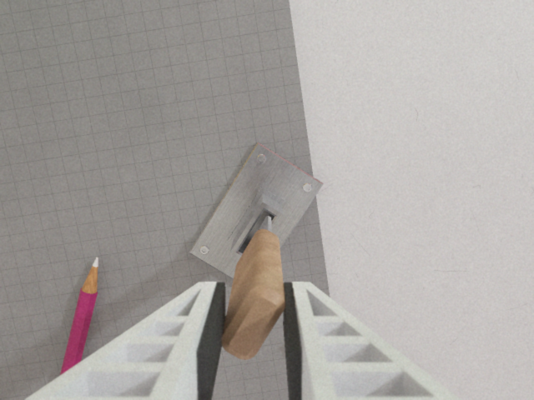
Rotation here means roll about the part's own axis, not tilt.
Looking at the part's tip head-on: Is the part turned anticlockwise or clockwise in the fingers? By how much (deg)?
anticlockwise, 30°
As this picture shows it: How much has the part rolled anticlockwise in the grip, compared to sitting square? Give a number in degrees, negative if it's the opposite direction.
-30
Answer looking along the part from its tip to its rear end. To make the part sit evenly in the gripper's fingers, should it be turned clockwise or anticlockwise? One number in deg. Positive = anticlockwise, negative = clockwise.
-30
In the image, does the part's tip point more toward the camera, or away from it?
away
